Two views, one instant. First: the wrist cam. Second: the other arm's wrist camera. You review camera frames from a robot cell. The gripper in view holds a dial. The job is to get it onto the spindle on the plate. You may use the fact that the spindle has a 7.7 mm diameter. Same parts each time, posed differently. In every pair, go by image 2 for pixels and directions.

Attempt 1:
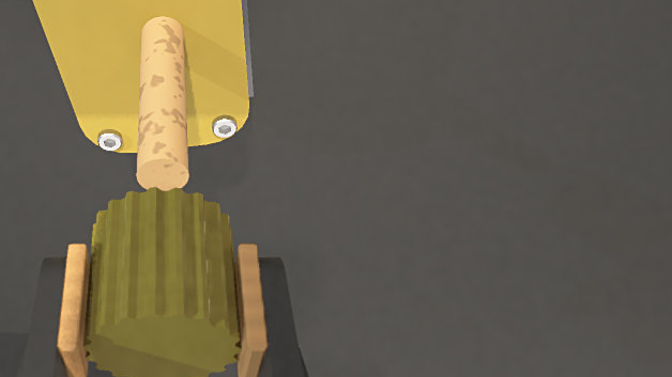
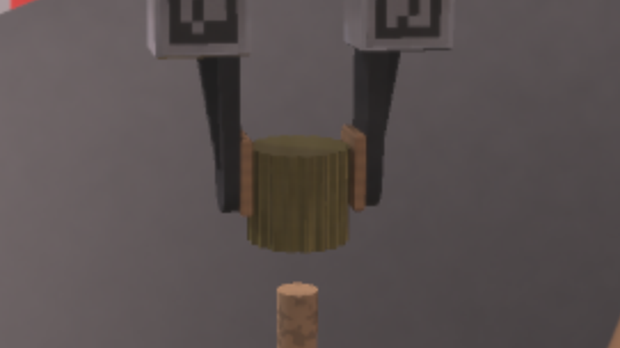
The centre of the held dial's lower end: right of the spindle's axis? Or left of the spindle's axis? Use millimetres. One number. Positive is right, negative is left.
0.0
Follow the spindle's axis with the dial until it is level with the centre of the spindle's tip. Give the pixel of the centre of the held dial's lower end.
(297, 289)

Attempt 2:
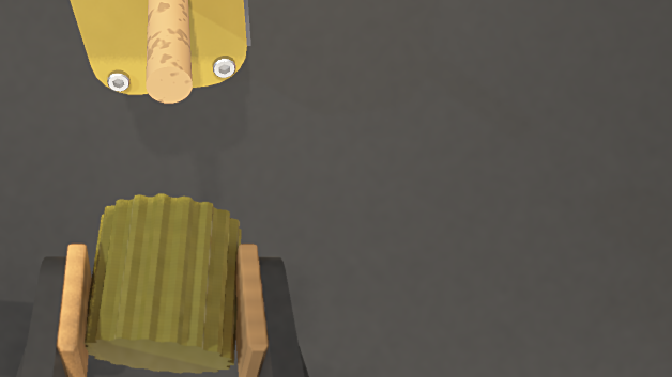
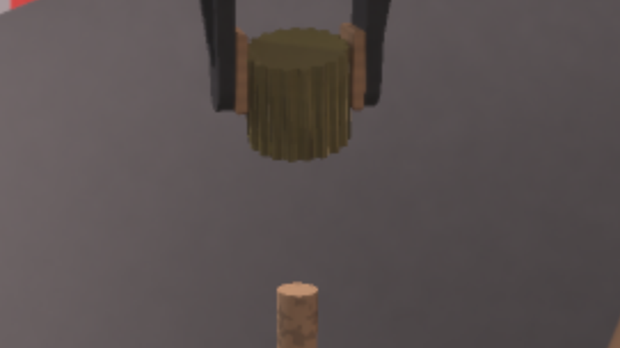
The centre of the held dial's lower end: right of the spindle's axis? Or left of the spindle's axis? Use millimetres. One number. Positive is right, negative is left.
0.1
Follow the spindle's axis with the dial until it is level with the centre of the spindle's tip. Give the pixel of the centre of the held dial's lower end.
(297, 289)
